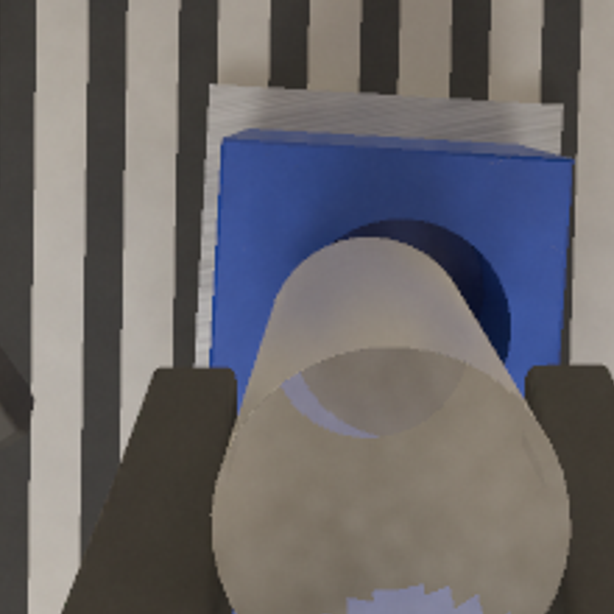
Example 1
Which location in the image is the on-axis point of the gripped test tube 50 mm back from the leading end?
(377, 408)

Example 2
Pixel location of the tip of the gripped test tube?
(368, 336)

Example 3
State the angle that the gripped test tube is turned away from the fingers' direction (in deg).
25.6°

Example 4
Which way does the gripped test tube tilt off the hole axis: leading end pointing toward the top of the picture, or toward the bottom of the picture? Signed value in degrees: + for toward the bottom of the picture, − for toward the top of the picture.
0.0

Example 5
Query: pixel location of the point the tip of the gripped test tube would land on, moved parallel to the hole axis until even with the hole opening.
(367, 328)

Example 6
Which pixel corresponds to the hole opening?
(400, 328)

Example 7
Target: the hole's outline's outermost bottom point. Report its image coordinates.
(400, 437)

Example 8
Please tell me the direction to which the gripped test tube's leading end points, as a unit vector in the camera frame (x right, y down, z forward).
[0.00, -0.07, 1.00]

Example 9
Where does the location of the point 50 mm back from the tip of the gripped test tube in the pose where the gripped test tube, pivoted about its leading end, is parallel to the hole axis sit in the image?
(377, 408)

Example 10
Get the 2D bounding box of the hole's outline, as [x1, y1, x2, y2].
[291, 219, 510, 437]
